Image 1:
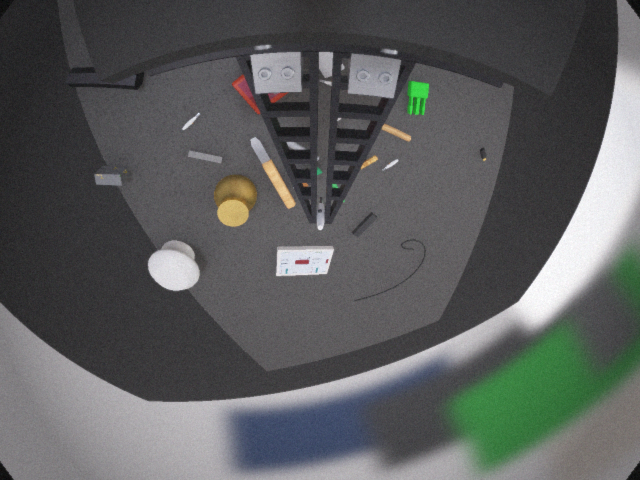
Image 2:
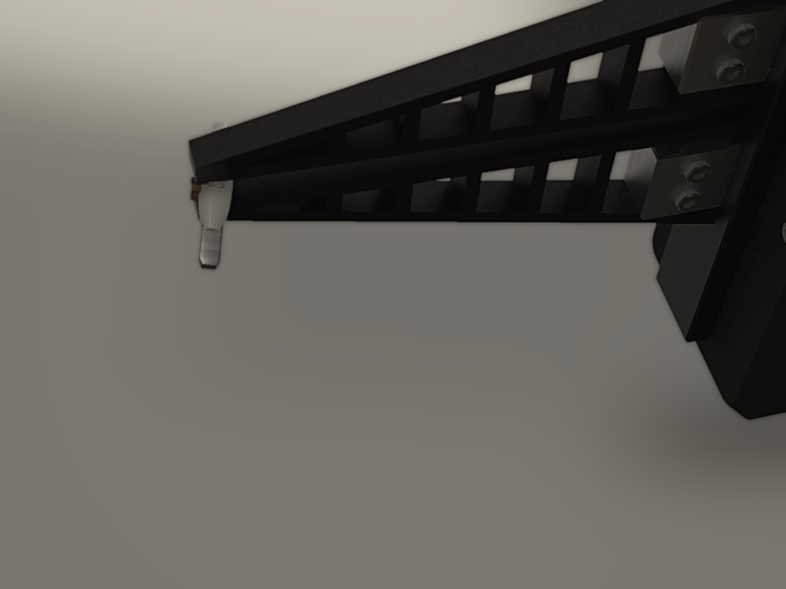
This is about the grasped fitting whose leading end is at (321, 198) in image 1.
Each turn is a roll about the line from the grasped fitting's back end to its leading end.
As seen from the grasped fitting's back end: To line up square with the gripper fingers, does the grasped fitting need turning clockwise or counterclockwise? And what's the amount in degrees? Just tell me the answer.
8° clockwise
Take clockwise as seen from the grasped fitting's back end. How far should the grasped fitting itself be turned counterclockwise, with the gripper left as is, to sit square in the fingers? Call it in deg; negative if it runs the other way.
-8
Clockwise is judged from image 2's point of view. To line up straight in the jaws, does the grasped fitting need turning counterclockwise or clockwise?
counterclockwise
